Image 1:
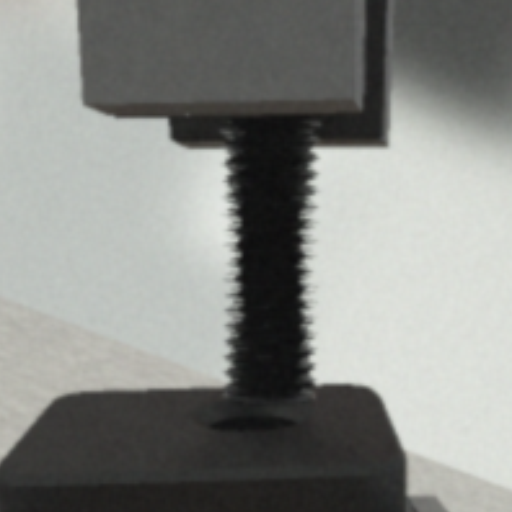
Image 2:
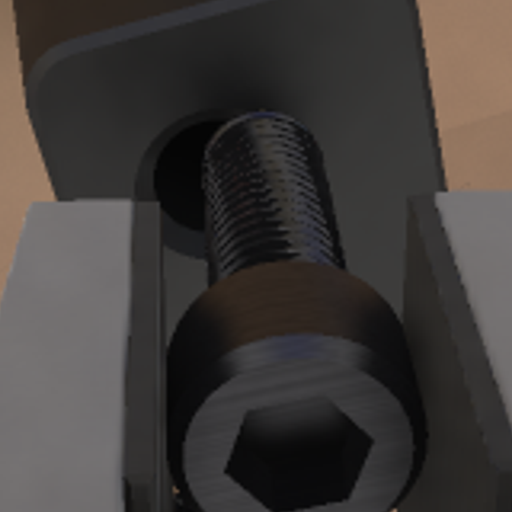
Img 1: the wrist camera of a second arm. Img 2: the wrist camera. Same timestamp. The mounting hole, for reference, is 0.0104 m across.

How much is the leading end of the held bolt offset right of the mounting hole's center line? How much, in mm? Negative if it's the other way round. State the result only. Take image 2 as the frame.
4.1

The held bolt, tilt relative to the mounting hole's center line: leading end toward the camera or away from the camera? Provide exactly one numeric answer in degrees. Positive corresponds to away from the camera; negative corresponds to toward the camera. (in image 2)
3

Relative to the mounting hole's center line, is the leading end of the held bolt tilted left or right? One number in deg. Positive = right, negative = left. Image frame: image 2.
7

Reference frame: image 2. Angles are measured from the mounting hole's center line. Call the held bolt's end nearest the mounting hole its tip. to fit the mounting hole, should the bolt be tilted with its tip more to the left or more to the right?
left

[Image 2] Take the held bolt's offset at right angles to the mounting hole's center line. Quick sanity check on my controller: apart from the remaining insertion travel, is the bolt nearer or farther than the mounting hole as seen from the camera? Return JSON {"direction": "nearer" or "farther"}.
{"direction": "nearer"}

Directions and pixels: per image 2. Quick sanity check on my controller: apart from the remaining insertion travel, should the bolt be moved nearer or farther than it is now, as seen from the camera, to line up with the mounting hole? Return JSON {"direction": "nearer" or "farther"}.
{"direction": "farther"}
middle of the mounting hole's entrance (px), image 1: (251, 413)
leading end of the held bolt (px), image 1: (270, 399)
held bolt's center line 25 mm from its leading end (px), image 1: (270, 150)
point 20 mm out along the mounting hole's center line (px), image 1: (243, 226)
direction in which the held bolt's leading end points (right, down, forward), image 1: [-0.01, 0.98, 0.22]
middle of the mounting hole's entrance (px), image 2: (218, 186)
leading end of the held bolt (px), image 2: (262, 164)
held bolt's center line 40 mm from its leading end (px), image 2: (298, 451)
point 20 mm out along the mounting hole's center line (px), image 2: (260, 306)
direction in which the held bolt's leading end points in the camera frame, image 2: [-0.07, -0.54, 0.84]
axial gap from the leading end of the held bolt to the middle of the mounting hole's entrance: 2.5 mm
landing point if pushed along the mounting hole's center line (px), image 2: (257, 151)
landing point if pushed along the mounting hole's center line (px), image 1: (270, 422)

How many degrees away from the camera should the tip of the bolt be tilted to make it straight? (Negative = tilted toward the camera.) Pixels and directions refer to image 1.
7°

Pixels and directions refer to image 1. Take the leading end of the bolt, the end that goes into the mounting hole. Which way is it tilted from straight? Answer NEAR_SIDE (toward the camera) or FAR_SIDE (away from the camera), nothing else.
NEAR_SIDE
